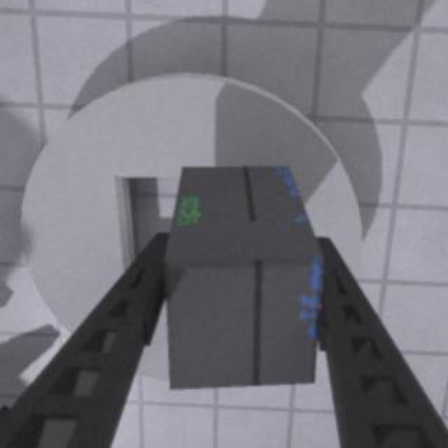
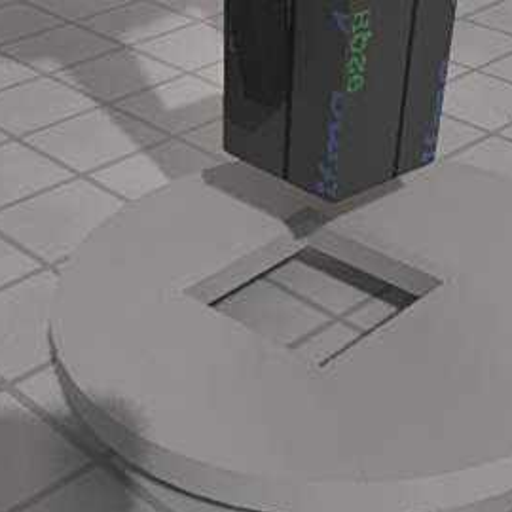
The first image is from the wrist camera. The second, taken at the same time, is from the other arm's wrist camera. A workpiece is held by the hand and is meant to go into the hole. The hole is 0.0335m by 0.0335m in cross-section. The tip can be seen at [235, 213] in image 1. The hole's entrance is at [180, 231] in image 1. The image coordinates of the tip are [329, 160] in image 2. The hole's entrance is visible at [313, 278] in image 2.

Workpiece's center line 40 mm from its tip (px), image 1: [242, 307]
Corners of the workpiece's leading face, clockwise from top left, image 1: [186, 168], [285, 167], [281, 254], [188, 256]
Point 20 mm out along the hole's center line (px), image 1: [167, 267]
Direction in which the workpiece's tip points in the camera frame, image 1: [-0.08, -0.30, 0.95]
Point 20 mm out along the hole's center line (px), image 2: [311, 175]
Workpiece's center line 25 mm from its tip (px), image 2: [339, 20]
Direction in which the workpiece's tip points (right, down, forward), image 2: [-0.07, 0.77, 0.63]
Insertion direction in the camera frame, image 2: [0.01, 0.74, 0.67]
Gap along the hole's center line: 12.2 mm
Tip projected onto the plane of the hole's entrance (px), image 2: [329, 218]
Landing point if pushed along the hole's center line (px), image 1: [238, 194]

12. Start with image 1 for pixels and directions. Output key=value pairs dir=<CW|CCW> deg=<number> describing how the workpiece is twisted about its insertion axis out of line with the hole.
dir=CW deg=2

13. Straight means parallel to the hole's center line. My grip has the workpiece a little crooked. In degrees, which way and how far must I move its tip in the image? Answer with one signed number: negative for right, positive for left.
-6°

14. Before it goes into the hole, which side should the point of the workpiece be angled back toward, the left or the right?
It should be angled back toward the right.

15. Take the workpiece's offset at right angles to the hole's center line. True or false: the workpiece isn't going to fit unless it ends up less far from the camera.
False

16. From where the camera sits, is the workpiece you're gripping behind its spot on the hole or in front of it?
In front

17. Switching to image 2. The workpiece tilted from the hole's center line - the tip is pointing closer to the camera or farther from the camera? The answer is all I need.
Closer

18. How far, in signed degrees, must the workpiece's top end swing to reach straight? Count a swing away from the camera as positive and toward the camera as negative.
-3°

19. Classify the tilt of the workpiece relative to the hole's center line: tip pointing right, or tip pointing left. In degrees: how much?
Left, 4 degrees

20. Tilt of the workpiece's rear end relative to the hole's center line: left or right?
Right
